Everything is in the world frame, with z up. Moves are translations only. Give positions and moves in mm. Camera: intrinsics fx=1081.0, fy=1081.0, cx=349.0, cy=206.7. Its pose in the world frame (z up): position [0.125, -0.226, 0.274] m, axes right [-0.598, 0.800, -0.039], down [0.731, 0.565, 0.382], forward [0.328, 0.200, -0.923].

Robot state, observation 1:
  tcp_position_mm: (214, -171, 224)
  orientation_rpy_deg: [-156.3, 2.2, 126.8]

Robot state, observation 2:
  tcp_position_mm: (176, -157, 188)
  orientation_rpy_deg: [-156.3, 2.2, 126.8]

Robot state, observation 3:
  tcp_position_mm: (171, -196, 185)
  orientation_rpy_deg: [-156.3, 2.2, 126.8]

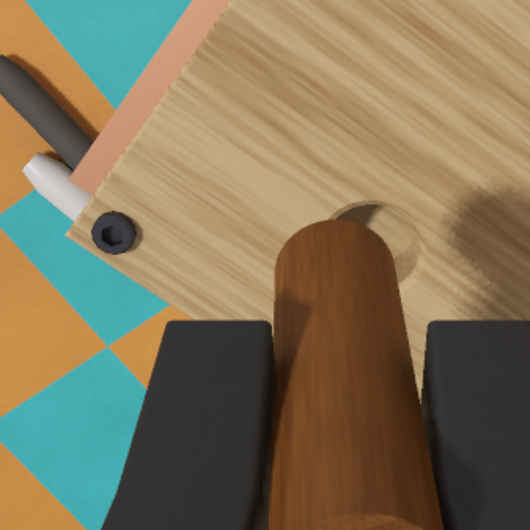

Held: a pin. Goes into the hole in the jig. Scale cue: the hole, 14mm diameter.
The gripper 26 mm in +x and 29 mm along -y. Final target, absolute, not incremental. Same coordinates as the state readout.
(197, -225, 185)

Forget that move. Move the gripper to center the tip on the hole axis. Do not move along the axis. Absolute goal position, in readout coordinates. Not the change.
(179, -186, 185)

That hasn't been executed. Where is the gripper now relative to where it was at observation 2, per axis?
(-5, -39, -3)
